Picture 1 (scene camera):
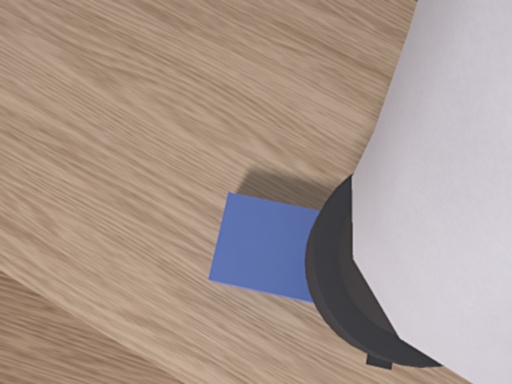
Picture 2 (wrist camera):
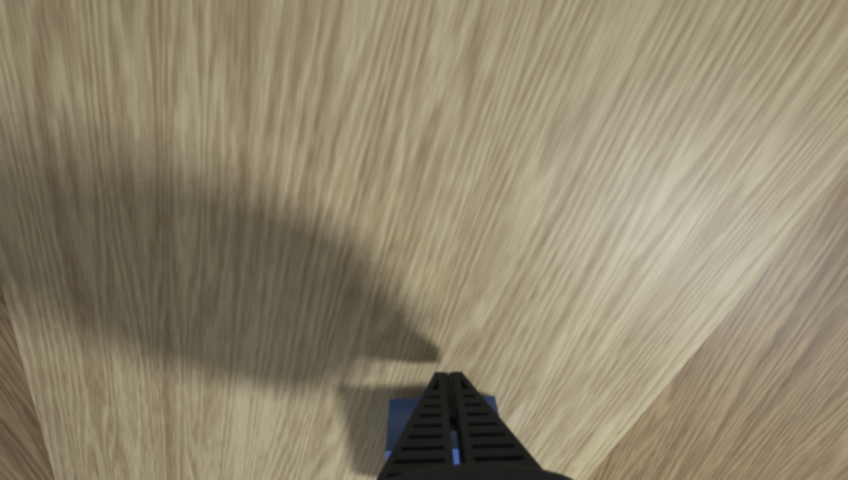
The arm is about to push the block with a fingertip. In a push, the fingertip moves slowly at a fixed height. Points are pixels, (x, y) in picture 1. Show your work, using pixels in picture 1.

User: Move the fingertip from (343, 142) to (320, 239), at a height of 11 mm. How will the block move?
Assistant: Center of mass: (275, 249)
Looking along the push, its line passes 22 mm left of the center of mass.
Pushing on the left turns it clockwise.
Answer: It slides, and turns clockwise by about 25° (seen from above).
